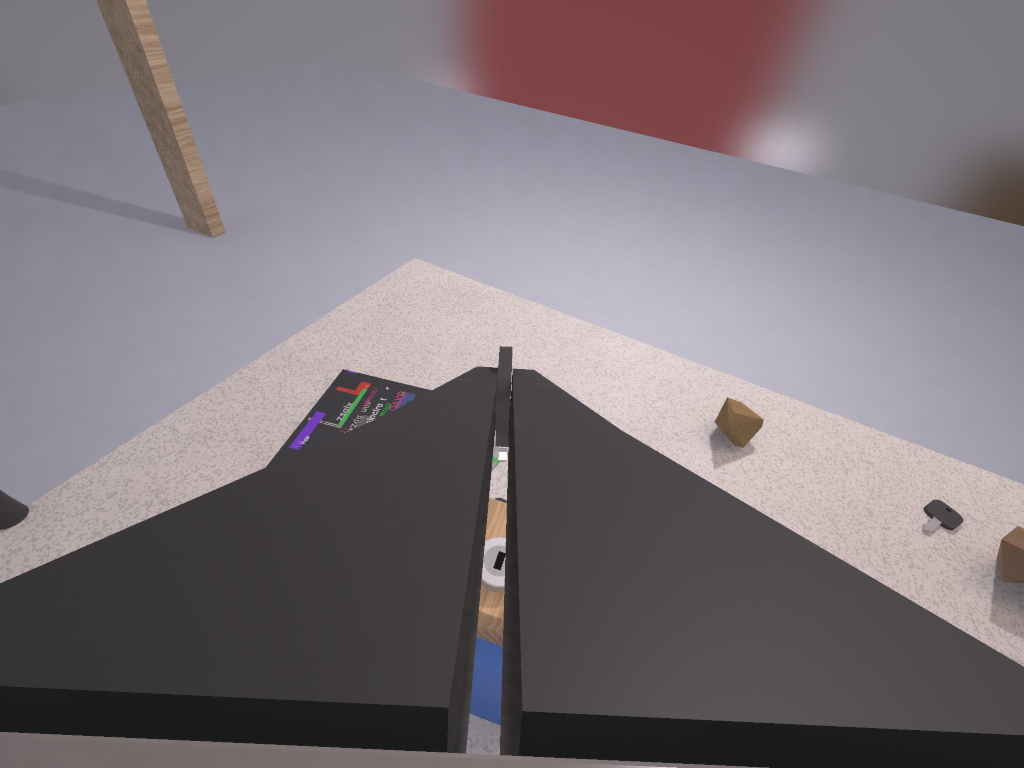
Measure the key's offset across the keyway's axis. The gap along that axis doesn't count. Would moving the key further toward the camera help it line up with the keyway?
Yes
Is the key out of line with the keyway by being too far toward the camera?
No
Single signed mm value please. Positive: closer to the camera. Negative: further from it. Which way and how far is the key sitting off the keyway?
-3.7
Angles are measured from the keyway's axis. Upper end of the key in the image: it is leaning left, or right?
left
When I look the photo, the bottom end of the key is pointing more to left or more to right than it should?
right
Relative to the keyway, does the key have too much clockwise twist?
No.
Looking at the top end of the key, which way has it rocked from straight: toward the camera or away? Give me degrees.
Toward the camera, 6°
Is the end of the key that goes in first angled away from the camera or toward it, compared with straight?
away
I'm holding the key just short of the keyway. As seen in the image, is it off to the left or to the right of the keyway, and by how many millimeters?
To the left, 4.3 mm
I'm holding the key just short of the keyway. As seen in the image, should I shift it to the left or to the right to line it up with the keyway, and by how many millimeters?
To the right, 4.3 mm
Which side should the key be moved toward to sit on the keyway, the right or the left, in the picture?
right
